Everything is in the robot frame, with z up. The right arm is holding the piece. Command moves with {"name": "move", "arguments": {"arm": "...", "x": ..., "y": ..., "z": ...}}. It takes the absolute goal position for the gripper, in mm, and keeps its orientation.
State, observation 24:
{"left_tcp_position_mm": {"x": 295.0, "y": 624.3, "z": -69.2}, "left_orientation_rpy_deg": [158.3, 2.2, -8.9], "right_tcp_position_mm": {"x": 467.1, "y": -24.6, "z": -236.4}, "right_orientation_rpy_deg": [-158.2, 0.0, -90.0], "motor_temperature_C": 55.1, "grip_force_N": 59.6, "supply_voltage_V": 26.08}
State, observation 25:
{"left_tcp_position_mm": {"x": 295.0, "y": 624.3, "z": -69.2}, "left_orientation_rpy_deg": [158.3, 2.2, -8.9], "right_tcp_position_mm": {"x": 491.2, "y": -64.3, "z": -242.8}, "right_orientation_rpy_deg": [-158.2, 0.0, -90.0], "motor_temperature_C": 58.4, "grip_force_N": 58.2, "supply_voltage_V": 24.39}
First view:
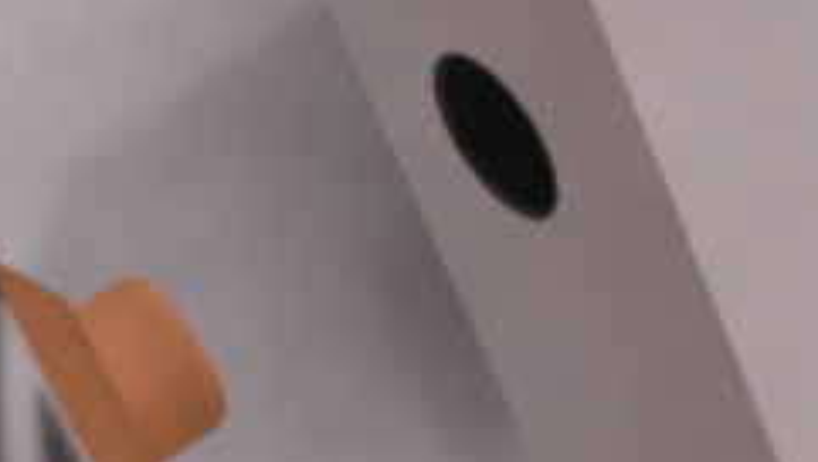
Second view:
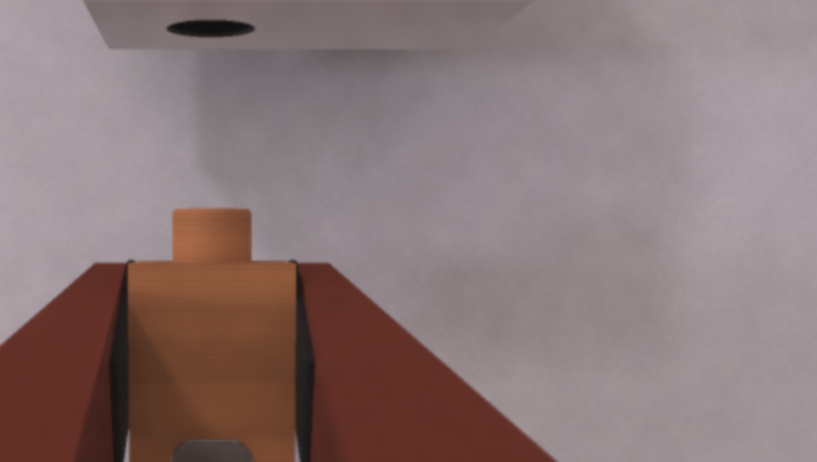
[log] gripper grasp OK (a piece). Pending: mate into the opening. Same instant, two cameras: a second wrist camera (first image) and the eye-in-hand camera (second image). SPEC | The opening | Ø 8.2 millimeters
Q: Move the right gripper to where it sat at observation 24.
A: {"name": "move", "arguments": {"arm": "right", "x": 467.1, "y": -24.6, "z": -236.4}}
